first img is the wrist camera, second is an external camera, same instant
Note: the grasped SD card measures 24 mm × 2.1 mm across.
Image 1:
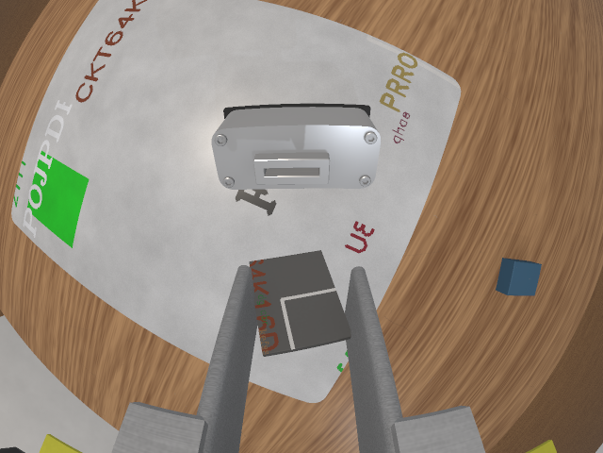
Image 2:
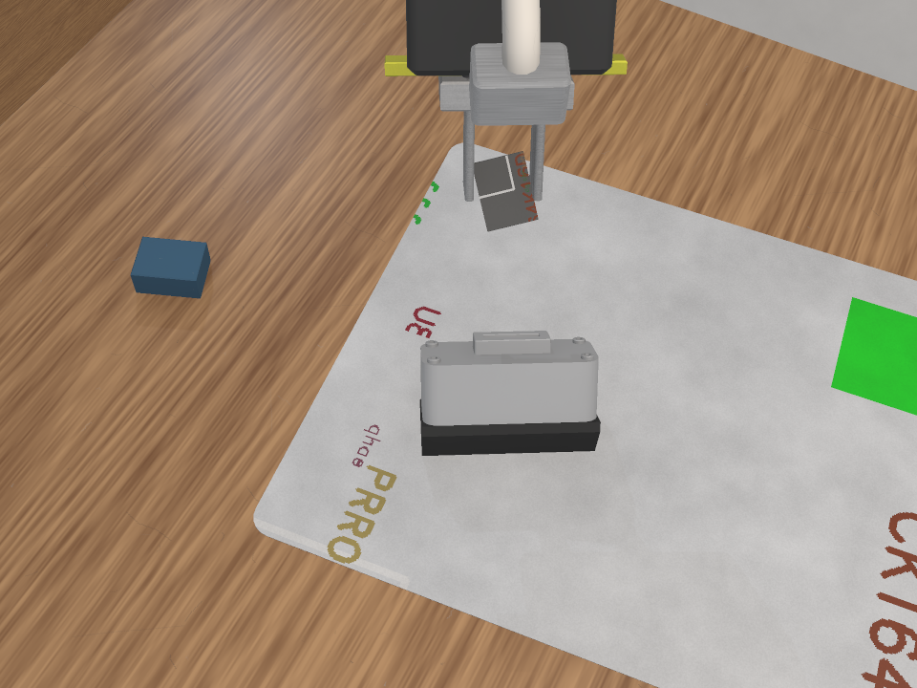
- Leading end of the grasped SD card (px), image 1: [285, 257]
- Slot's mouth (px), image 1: [291, 172]
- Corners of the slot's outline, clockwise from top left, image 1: [263, 168], [319, 168], [319, 176], [264, 176]
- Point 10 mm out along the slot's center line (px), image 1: [290, 183]
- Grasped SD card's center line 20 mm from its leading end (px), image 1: [298, 309]
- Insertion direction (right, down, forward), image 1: [0.01, -0.67, 0.74]
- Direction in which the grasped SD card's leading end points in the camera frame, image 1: [-0.22, -0.66, 0.72]
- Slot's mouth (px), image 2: [511, 335]
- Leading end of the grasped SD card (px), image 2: [512, 225]
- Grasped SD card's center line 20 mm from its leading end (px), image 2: [503, 183]
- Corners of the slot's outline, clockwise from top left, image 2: [483, 334], [538, 333], [539, 336], [484, 337]
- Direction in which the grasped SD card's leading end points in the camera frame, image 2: [0.23, 0.93, 0.30]
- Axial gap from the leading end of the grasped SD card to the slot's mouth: 52.8 mm
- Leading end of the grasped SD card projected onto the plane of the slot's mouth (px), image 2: [511, 335]
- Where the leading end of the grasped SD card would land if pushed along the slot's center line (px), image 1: [291, 173]

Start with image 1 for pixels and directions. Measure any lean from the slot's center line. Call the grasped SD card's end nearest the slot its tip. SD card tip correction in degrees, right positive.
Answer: 13

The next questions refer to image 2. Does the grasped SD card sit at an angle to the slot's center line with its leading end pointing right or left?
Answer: Right
